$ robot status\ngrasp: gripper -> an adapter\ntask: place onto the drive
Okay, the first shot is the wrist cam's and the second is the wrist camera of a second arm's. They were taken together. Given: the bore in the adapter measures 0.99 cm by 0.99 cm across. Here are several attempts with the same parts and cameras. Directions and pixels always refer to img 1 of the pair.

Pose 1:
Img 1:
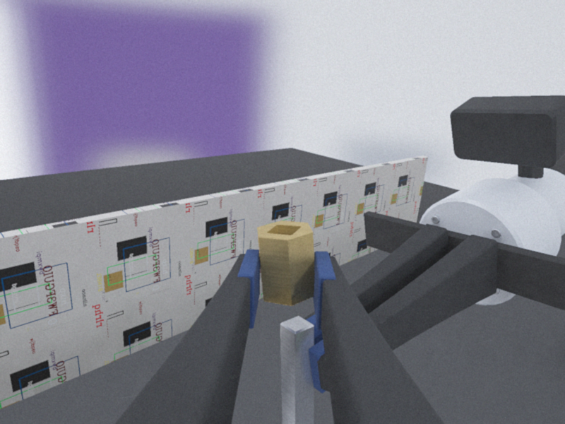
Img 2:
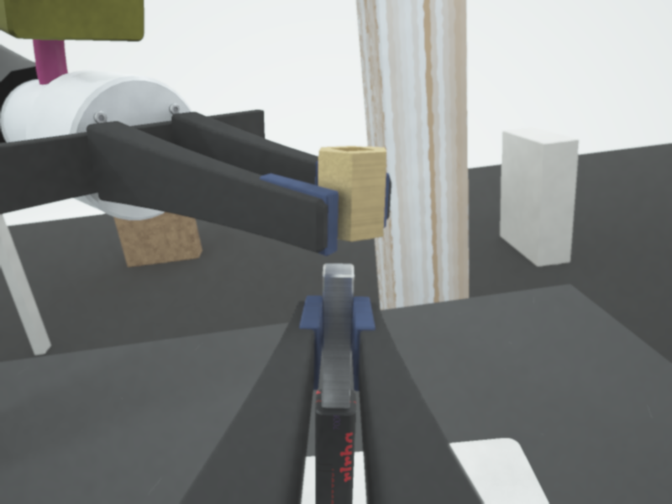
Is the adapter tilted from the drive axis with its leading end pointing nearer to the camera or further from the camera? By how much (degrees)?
Further, 2°

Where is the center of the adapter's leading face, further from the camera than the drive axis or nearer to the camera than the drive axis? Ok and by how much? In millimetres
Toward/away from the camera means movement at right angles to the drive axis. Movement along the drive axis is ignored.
Further, 1.9 mm
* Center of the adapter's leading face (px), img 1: (288, 292)
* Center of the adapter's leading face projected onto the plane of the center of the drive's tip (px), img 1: (288, 320)
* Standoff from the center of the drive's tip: 12.0 mm

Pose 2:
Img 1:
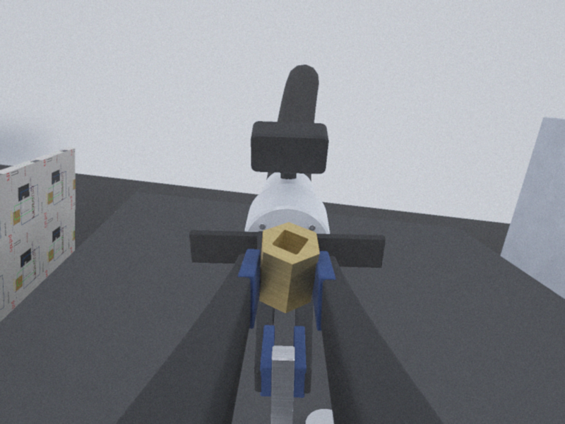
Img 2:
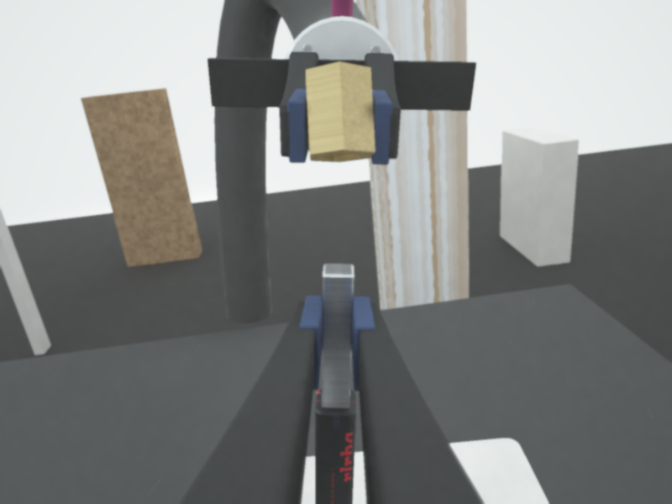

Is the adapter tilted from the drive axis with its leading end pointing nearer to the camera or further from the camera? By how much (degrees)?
Further, 20°

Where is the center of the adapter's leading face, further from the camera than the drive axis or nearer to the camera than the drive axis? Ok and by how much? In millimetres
Nearer, 8.5 mm
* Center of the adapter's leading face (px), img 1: (284, 290)
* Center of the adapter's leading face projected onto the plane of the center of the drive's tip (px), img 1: (282, 364)
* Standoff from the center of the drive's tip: 33.4 mm

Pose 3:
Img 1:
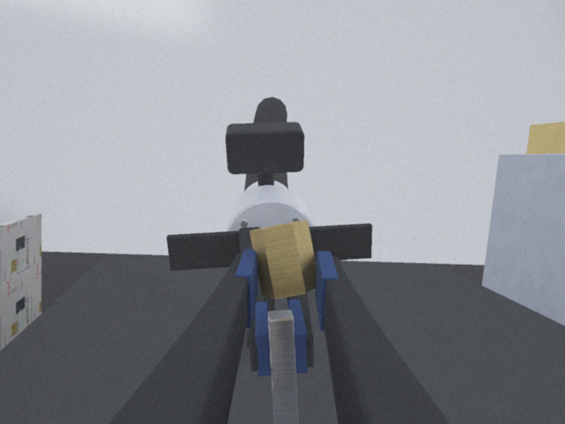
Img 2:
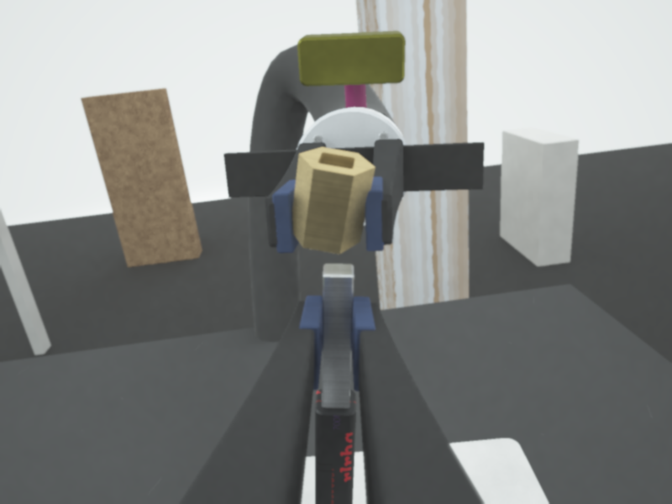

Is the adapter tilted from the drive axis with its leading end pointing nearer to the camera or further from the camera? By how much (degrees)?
Nearer, 8°

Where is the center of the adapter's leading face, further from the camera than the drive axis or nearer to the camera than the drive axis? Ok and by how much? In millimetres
Nearer, 2.3 mm
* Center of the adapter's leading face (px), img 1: (290, 291)
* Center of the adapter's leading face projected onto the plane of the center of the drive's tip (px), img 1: (292, 316)
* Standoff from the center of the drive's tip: 9.8 mm

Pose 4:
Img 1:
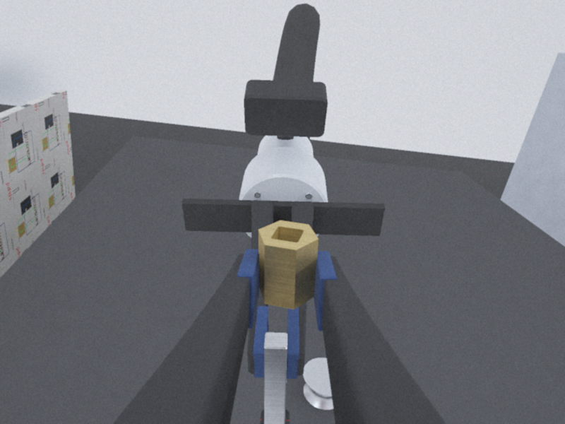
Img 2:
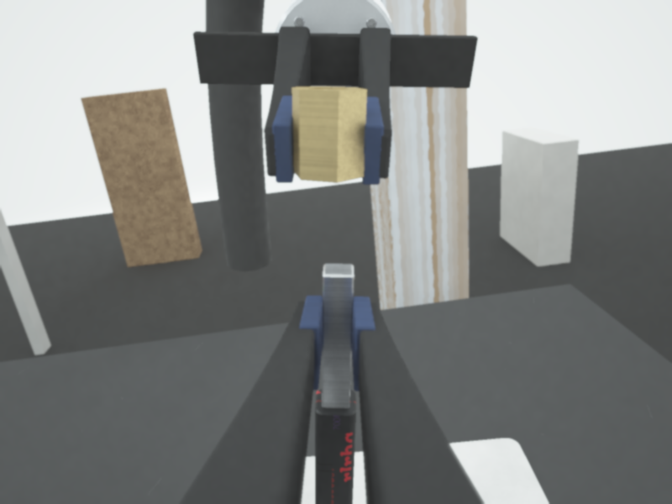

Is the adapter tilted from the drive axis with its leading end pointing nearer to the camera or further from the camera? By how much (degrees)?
0°

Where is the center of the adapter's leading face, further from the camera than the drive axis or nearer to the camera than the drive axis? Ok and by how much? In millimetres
Nearer, 5.2 mm
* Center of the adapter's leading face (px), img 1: (286, 291)
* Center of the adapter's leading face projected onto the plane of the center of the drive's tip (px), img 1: (284, 348)
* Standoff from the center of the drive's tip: 28.5 mm

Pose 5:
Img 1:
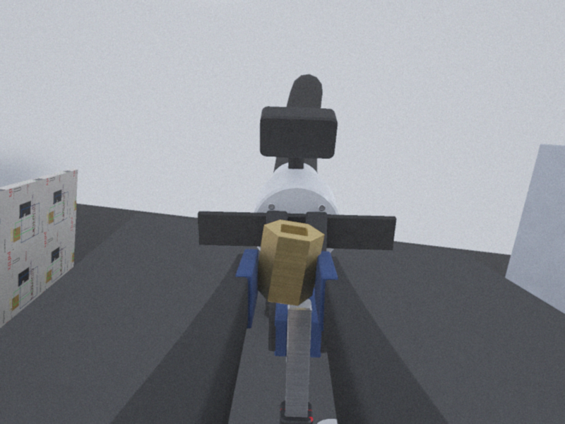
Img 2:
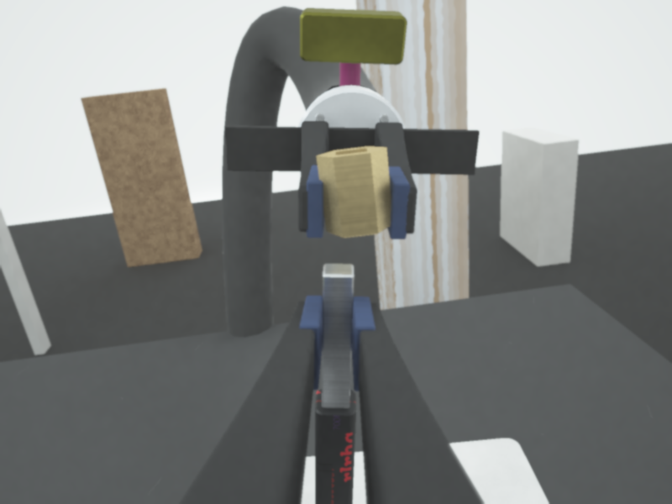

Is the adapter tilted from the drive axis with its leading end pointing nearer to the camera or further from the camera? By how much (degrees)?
Further, 4°

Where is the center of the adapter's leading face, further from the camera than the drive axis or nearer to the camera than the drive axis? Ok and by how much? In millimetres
Nearer, 11.6 mm
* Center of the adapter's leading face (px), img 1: (283, 291)
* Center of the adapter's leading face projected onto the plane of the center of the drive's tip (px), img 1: (282, 315)
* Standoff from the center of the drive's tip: 9.7 mm

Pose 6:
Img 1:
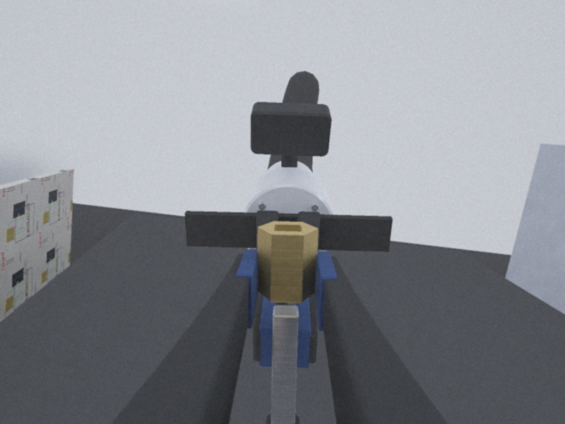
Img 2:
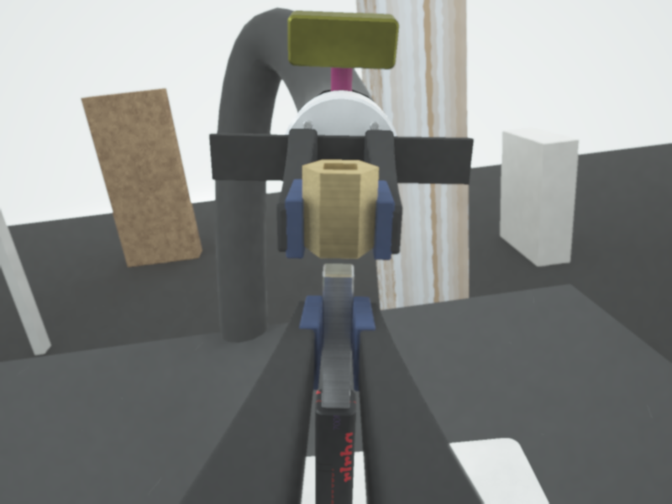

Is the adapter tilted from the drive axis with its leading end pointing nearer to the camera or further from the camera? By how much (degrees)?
0°

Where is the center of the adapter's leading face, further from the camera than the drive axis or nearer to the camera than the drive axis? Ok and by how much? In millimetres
0.0 mm
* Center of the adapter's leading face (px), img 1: (286, 292)
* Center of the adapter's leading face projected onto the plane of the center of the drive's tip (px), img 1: (285, 310)
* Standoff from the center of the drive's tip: 7.3 mm
